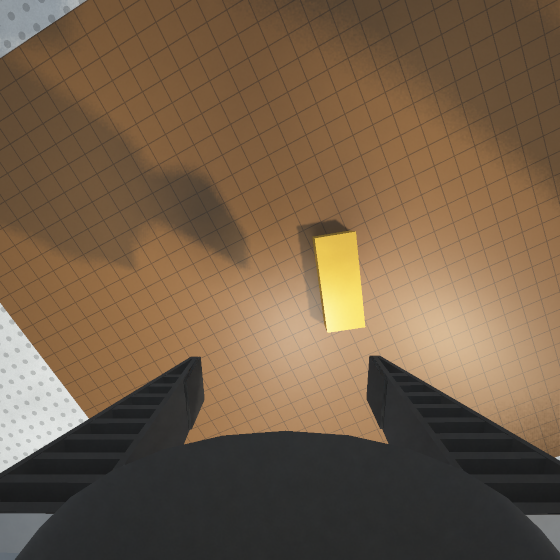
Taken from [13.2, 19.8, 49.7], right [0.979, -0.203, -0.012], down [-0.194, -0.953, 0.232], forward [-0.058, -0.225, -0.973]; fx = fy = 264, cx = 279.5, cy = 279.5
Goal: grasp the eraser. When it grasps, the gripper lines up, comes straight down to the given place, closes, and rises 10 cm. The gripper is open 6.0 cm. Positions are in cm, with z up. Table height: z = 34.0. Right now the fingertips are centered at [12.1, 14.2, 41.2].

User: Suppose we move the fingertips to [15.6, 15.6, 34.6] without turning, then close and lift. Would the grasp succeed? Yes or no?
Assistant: Yes

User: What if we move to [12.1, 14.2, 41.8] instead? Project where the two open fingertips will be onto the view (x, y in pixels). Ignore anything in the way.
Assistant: [197, 389] and [373, 388]

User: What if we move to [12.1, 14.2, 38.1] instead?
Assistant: [221, 340] and [347, 339]

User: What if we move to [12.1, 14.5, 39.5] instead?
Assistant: [213, 349] and [354, 348]

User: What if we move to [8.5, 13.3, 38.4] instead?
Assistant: [153, 373] and [277, 372]

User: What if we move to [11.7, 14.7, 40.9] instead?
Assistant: [190, 364] and [353, 363]

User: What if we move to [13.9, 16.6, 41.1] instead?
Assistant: [235, 308] and [411, 307]

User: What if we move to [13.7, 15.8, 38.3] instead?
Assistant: [246, 303] and [379, 302]

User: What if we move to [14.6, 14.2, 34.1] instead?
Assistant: [275, 303] and [372, 302]
